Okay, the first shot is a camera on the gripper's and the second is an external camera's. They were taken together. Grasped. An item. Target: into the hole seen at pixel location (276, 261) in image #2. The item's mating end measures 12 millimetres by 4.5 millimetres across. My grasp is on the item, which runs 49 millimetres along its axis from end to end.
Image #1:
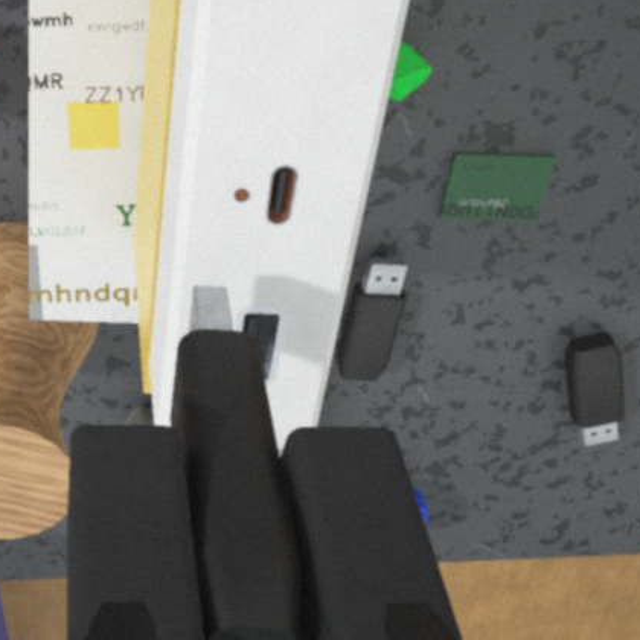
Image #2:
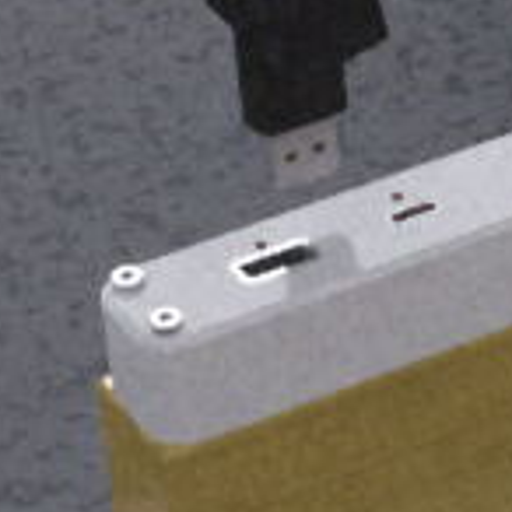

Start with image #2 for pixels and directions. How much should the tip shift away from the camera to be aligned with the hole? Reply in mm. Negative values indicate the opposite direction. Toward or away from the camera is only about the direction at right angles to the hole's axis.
-13.2
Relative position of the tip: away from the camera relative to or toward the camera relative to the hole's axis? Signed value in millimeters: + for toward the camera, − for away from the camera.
-13.2
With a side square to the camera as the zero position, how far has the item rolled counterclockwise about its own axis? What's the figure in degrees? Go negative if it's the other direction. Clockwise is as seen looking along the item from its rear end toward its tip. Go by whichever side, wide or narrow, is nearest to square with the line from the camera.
+25
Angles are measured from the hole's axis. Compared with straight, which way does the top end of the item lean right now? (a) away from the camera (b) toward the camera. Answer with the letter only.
a
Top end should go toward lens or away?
toward
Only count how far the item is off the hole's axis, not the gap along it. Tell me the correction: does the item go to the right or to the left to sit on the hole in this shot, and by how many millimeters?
To the left, 5.7 millimeters
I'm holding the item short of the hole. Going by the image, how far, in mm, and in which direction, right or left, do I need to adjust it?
5.7 mm, left
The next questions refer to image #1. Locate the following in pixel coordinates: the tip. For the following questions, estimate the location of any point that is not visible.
(205, 320)
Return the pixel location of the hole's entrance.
(257, 347)
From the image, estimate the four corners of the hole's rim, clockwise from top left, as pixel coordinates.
(244, 312), (280, 313), (268, 380), (234, 379)
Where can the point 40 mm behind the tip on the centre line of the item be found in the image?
(235, 580)
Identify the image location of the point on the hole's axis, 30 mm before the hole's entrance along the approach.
(297, 510)
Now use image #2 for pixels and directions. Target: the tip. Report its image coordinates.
(302, 176)
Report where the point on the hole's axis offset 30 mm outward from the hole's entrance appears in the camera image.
(261, 107)
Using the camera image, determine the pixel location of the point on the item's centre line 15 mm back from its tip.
(294, 98)
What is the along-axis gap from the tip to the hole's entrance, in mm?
7.8 mm
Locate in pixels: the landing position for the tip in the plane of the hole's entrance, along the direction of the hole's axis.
(305, 215)
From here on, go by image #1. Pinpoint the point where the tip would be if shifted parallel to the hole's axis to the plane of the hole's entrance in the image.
(199, 286)
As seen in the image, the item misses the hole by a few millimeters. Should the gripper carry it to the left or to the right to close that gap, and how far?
To the right, 6.3 mm
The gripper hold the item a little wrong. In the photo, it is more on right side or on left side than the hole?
Left side
